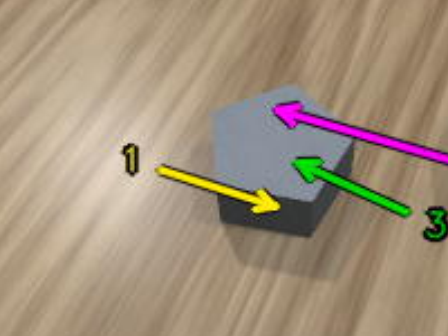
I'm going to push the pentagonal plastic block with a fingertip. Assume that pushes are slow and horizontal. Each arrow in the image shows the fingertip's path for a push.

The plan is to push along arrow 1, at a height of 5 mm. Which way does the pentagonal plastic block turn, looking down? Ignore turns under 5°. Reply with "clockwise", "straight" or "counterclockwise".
counterclockwise
